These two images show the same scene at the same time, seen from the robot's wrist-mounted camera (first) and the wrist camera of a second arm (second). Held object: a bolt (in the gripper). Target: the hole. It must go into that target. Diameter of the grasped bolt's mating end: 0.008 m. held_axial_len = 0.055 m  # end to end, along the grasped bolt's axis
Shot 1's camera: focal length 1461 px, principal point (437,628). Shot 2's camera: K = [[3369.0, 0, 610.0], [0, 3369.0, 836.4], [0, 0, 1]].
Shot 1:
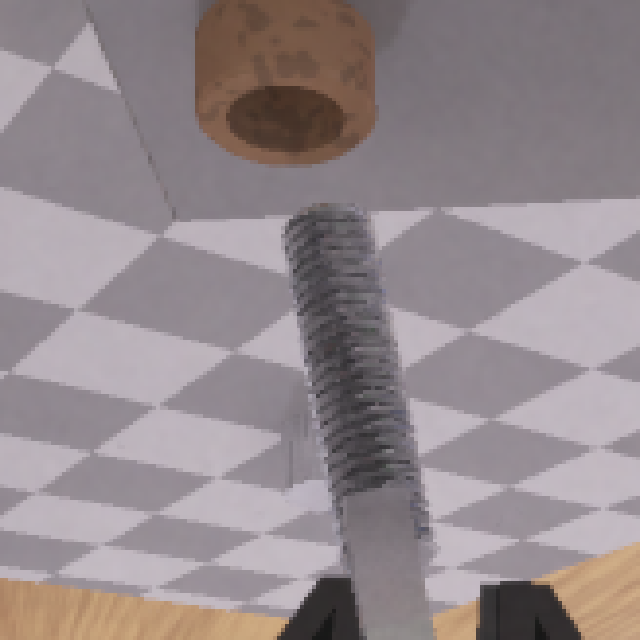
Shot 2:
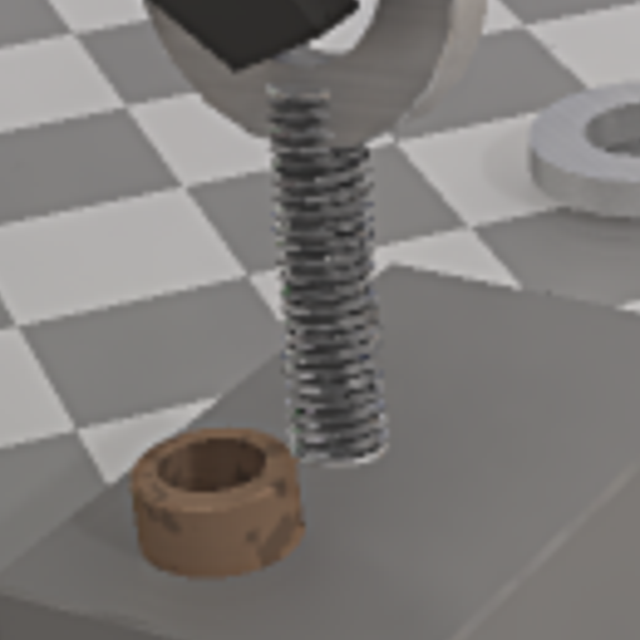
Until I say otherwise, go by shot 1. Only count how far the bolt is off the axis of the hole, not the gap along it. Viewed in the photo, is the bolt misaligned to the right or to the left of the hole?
Right
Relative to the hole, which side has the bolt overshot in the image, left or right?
Right
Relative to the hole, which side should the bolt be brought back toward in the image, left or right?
Left
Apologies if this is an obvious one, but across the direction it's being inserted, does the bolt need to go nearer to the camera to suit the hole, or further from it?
nearer
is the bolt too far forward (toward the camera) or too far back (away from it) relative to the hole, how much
too far back, 11.2 mm
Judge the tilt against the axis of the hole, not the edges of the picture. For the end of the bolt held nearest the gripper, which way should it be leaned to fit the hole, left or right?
left
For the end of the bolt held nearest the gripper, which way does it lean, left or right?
right
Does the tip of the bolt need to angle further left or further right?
Further right
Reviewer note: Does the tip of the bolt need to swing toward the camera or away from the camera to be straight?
The tip needs to swing 4° toward the camera.
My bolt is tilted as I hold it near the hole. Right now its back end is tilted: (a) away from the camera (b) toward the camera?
b
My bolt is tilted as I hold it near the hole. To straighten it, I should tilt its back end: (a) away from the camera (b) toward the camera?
a
